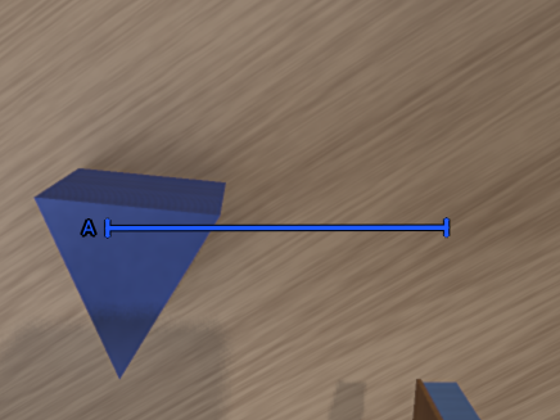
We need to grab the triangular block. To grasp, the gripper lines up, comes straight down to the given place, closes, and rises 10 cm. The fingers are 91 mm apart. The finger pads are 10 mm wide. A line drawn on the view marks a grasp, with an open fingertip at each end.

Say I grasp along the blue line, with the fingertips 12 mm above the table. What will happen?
A finger hits the triangular block on the way in.
